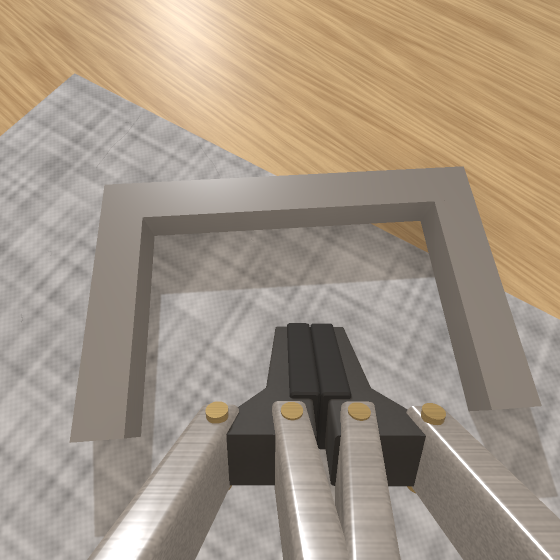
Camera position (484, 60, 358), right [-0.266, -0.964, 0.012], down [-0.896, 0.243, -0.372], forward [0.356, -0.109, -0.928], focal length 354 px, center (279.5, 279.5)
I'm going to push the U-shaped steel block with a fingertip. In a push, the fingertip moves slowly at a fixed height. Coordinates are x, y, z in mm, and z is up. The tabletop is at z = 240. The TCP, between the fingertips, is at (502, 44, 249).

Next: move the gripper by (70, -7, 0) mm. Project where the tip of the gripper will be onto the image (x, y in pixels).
(272, 165)

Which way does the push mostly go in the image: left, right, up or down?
up

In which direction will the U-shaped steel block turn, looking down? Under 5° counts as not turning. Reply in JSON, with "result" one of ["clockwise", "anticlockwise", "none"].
{"result": "none"}
